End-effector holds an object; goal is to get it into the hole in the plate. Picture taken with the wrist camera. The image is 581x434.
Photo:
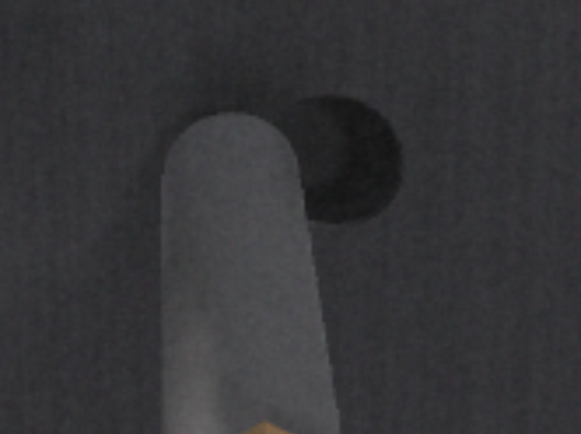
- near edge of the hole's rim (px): (335, 99)
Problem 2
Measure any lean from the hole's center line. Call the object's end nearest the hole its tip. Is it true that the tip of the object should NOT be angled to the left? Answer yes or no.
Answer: yes
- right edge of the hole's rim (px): (399, 168)
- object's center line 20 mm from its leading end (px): (239, 286)
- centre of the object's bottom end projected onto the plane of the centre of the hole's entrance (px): (235, 142)
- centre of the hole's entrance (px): (331, 163)
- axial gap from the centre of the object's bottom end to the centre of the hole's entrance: 7.1 mm
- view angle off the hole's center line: 25°
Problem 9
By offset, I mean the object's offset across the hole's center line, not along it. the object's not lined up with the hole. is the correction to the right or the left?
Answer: to the right
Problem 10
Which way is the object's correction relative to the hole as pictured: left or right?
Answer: Right
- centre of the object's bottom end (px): (231, 175)
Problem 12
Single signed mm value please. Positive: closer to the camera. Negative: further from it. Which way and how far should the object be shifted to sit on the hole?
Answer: -1.4
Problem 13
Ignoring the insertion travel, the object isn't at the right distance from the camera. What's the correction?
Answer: Move it farther from the camera.
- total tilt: 5°
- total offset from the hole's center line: 8.9 mm
